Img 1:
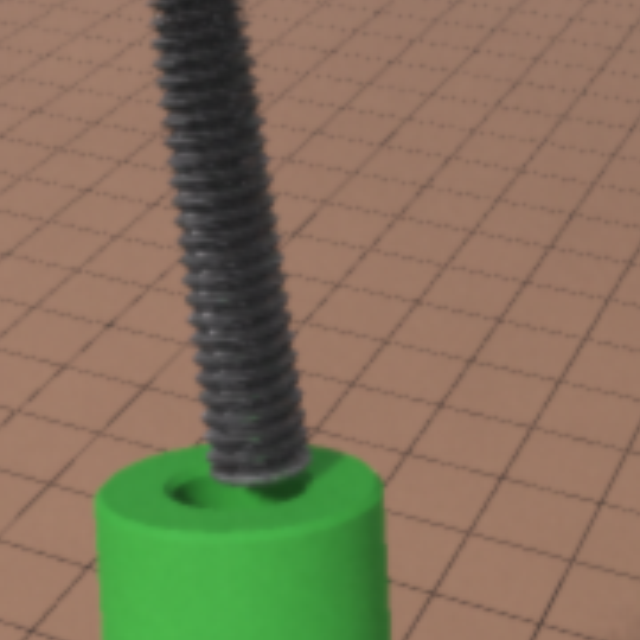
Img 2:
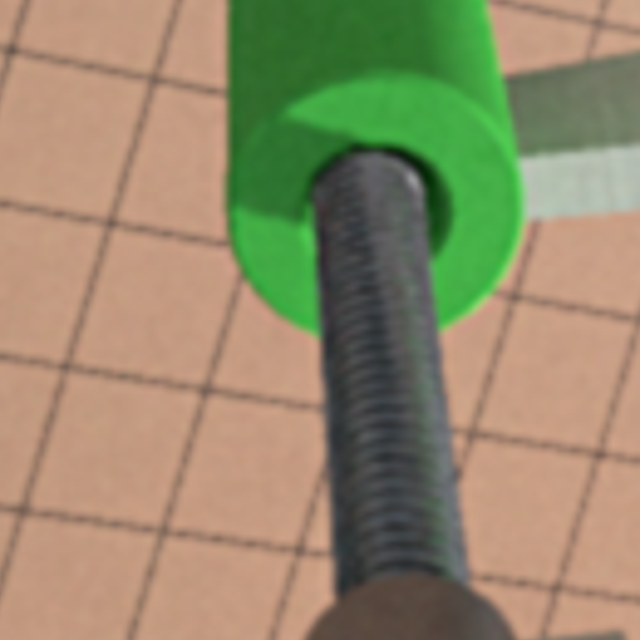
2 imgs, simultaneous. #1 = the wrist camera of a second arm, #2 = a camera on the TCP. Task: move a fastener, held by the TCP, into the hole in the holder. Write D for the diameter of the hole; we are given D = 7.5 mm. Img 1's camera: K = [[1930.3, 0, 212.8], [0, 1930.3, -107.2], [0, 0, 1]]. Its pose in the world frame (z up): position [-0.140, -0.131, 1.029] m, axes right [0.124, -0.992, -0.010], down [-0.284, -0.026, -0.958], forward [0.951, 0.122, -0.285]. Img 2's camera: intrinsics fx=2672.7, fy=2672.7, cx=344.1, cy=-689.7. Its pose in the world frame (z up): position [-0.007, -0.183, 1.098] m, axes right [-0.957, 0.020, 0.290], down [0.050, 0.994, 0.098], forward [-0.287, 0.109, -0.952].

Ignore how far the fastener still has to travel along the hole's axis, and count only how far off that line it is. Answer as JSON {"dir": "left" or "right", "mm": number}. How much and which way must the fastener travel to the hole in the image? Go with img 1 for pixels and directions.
{"dir": "left", "mm": 1.3}
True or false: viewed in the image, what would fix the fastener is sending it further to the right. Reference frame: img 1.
False
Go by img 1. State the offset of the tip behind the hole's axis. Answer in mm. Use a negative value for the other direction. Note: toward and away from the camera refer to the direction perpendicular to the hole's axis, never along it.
+0.3
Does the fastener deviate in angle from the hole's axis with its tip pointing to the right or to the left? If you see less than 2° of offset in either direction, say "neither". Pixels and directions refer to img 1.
right
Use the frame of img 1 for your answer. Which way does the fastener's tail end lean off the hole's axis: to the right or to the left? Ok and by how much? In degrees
left, 5°
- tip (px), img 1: [260, 469]
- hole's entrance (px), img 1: [238, 483]
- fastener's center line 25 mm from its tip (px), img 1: [199, 26]
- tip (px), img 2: [366, 197]
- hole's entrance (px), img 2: [375, 213]
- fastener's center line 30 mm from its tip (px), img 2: [404, 611]
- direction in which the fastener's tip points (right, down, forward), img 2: [-0.04, -0.26, 0.96]
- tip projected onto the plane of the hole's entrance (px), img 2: [366, 191]
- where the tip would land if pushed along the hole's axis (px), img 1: [261, 480]
